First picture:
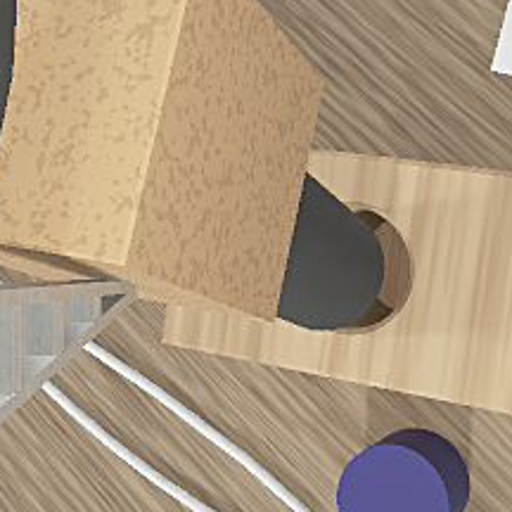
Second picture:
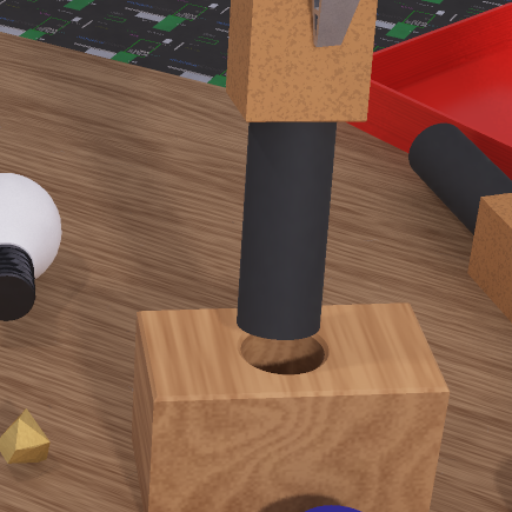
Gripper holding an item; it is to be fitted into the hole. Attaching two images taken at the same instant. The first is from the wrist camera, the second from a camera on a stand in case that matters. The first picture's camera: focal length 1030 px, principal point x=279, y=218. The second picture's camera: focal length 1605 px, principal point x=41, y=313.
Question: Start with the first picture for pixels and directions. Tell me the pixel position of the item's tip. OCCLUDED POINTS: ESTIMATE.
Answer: x=324, y=269

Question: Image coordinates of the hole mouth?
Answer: x=349, y=268

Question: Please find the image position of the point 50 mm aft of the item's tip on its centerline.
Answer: x=254, y=226

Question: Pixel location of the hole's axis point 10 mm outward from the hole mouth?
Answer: x=336, y=269

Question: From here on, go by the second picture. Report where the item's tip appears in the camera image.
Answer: x=278, y=324

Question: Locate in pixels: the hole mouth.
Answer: x=282, y=348

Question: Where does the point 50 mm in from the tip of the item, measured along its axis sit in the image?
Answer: x=287, y=196

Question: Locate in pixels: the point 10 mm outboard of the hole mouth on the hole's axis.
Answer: x=285, y=326

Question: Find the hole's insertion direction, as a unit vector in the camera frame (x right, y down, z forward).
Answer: [0.00, 0.83, 0.55]

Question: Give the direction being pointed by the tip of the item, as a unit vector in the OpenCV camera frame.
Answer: [-0.01, 0.93, 0.37]

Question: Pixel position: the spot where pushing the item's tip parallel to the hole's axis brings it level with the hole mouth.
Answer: x=275, y=349

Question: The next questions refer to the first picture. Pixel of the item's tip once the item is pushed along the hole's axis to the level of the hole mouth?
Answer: x=338, y=268

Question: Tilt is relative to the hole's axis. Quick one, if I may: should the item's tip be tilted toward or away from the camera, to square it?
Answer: Toward

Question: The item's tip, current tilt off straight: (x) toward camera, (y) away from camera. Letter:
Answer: y

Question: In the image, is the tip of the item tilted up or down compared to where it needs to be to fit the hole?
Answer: down

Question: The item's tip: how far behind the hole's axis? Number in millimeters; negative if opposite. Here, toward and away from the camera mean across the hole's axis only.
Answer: 2.9

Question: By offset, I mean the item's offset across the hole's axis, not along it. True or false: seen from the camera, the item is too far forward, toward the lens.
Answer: False

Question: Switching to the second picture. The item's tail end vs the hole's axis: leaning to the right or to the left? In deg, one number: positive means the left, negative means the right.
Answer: 1
